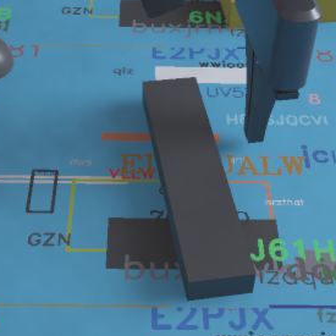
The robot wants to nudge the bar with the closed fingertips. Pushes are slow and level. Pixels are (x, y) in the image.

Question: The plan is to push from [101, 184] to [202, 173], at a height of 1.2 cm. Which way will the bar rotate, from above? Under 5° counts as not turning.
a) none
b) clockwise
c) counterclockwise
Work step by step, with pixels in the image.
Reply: In the image, it goes mostly right.
The center of mass is at [191, 176].
The push's line passes through the center of mass.
Pushing right, through the center of mass, slides it with almost no turn.
Answer: a
